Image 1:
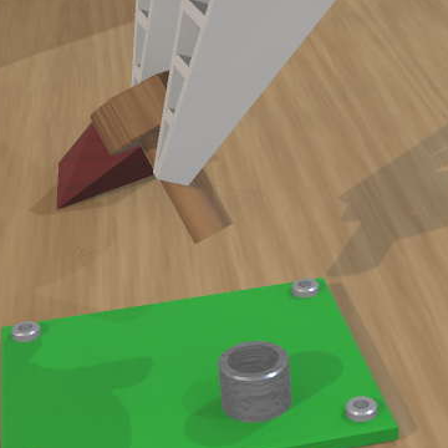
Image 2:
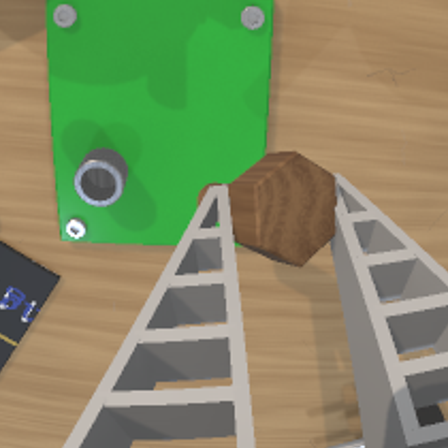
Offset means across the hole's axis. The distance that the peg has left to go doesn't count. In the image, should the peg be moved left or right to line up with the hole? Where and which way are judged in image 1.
Right
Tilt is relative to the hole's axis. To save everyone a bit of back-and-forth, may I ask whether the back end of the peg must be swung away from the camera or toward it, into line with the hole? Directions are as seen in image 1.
Toward
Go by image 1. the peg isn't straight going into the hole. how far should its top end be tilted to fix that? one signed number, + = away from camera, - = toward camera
-25°
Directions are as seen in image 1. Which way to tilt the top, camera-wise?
Toward the camera.
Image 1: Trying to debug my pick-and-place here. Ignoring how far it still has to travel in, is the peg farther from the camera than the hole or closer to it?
Farther
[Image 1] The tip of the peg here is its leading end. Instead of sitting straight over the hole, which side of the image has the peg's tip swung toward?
Right
